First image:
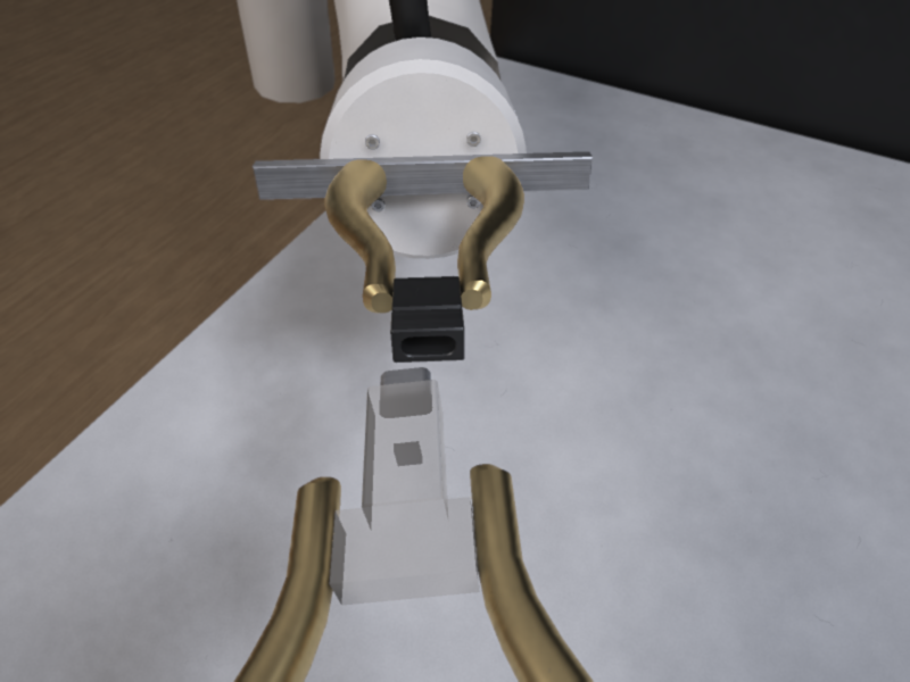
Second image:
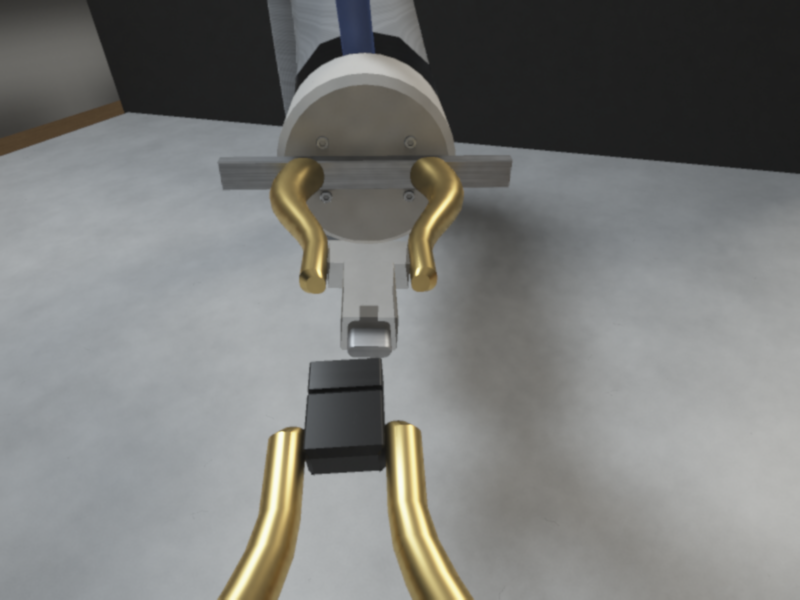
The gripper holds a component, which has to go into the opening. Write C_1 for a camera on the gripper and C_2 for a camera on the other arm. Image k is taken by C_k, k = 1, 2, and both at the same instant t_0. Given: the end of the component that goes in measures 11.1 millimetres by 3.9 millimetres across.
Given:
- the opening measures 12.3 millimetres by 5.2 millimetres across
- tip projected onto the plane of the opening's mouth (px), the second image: (369, 375)
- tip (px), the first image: (405, 374)
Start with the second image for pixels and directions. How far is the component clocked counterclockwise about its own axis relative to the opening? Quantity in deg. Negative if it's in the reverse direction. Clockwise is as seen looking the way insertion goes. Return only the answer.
5.3
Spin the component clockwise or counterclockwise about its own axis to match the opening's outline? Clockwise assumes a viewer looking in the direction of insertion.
clockwise
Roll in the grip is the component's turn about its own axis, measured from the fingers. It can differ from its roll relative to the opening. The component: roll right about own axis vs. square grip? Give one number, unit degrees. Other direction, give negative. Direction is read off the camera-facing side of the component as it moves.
2.3
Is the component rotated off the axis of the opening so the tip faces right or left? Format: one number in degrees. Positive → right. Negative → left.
-0.3
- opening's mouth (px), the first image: (428, 346)
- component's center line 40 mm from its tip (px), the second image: (368, 265)
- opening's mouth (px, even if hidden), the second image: (347, 371)
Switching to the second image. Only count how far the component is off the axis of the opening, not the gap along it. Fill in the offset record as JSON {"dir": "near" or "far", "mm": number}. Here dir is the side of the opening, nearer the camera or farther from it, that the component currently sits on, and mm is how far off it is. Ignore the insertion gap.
{"dir": "far", "mm": 2}
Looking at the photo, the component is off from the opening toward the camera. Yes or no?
No
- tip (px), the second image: (369, 352)
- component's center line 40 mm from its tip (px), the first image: (406, 548)
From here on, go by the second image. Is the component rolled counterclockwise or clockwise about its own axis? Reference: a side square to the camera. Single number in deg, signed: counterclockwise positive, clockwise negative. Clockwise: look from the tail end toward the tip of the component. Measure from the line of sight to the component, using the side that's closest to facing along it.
1.8
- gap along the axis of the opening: 7 mm
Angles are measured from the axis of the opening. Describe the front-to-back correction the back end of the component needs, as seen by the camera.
Leaning toward the camera
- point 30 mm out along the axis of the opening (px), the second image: (349, 282)
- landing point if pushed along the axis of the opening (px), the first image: (406, 354)
